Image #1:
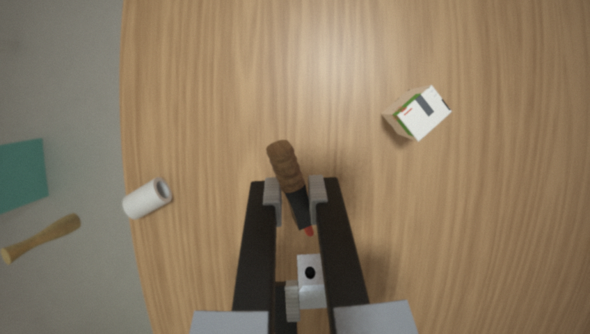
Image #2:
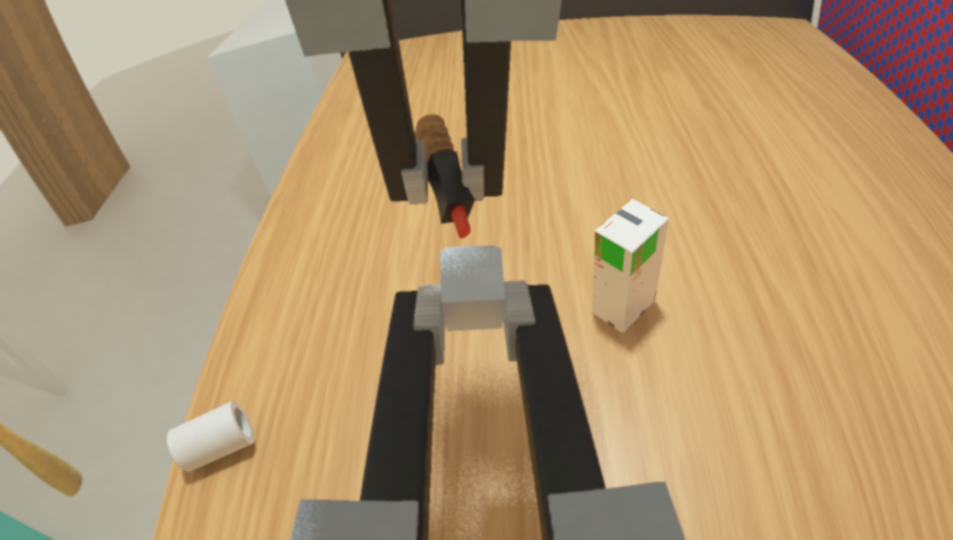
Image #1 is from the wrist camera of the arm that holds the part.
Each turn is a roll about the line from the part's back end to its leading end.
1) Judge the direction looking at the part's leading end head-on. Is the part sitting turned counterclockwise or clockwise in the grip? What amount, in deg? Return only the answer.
15.1 deg clockwise
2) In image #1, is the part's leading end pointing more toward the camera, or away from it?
Away
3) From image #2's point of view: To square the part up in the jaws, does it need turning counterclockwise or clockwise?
Counterclockwise
